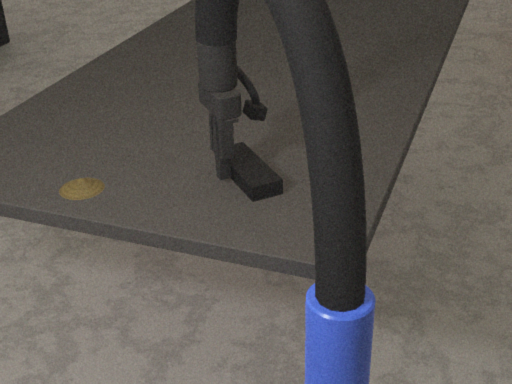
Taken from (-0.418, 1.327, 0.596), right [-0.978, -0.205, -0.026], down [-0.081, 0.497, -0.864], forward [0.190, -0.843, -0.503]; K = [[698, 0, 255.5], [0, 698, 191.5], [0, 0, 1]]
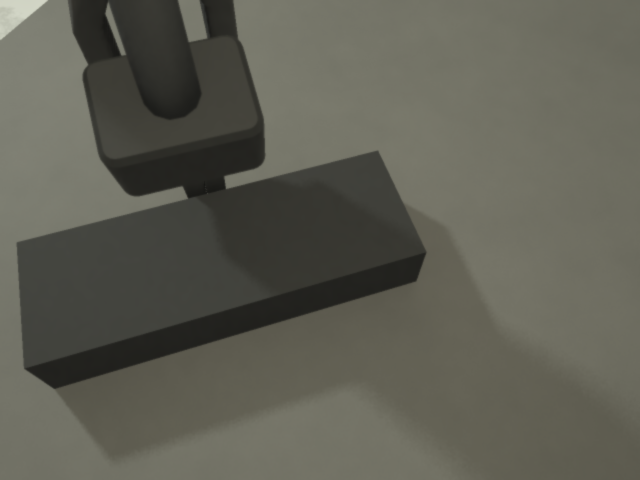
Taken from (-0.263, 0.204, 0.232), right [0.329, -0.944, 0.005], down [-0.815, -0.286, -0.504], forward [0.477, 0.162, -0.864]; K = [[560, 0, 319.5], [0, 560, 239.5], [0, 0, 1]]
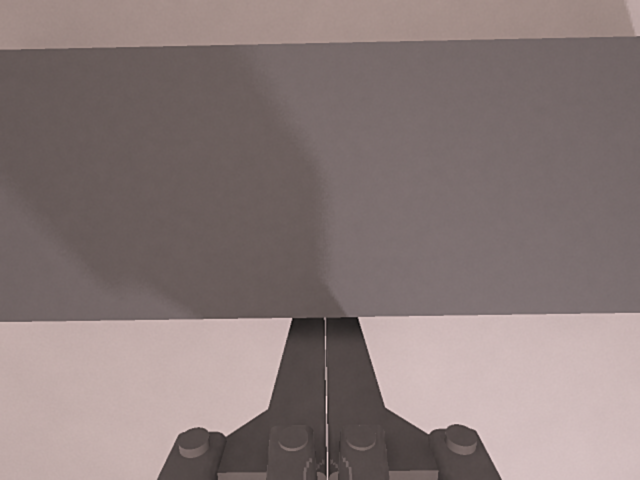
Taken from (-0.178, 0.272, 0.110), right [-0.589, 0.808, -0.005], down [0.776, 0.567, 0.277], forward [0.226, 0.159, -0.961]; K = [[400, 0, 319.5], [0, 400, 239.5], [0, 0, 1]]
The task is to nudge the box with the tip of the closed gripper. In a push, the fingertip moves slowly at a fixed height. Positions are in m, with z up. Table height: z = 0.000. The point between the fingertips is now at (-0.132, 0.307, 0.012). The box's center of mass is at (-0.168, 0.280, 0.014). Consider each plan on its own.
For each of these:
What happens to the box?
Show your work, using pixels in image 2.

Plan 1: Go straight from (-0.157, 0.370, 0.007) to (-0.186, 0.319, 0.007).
Center of mass: (225, 262)
Path: (67, 197) to (131, 278)
Looking along the push, its line passes 0.035 m right of the center of mass.
Pushing on the right turns it counterclockwise.
Answer: It slides, and turns counterclockwise by about 15° (seen from above).

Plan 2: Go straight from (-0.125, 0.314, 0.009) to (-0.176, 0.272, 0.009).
Center of mass: (225, 262)
Path: (198, 175) to (235, 289)
The line of the push goes through the center of mass.
That leaves almost no lever to turn it.
Answer: It slides along with almost no turn.

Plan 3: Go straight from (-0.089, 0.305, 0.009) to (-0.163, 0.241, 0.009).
Center of mass: (225, 262)
Path: (244, 127) to (312, 285)
Looking along the push, its line passes 0.033 m left of the center of mass.
Pushing on the left turns it clockwise.
Answer: It slides, and turns clockwise by about 35° (seen from above).

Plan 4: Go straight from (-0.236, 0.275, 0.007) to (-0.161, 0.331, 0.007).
Center of mass: (225, 262)
Path: (169, 420) to (133, 225)
Looking along the push, its line passes 0.037 m left of the center of mass.
Pushing on the left turns it clockwise.
Answer: It slides, and turns clockwise by about 45° (seen from above).

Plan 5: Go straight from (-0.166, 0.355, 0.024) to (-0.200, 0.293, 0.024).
Center of mass: (225, 262)
Path: (70, 200) to (159, 309)
Looking along the push, its line passes 0.035 m right of the center of mass.
Pushing on the right turns it counterclockwise.
Answer: It slides, and turns counterclockwise by about 35° (seen from above).

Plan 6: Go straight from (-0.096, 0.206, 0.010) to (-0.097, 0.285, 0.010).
Center of mass: (225, 262)
Path: (427, 188) to (274, 147)
Looking along the push, its line passes 0.070 m right of the center of mass.
Pushing on the right turns it counterclockwise.
Answer: It slides, and turns counterclockwise by about 30° (seen from above).
